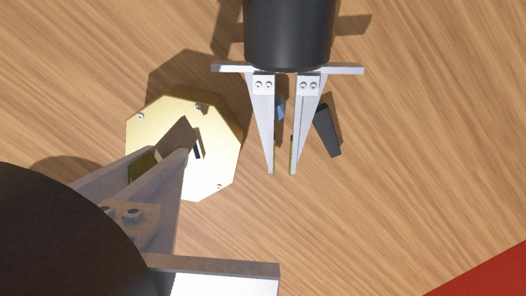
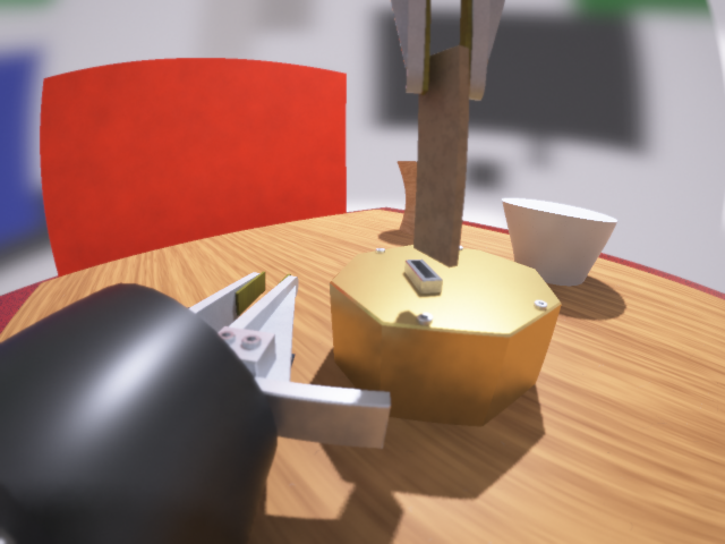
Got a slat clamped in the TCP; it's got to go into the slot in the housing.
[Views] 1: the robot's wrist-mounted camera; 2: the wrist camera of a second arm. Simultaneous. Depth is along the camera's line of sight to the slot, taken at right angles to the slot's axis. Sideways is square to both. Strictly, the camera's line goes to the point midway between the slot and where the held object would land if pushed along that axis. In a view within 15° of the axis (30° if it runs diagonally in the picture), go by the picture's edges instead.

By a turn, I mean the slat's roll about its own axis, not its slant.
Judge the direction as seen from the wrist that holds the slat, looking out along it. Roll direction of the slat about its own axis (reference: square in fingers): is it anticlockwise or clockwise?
Anticlockwise

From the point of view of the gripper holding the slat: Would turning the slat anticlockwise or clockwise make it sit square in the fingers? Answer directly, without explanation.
Clockwise
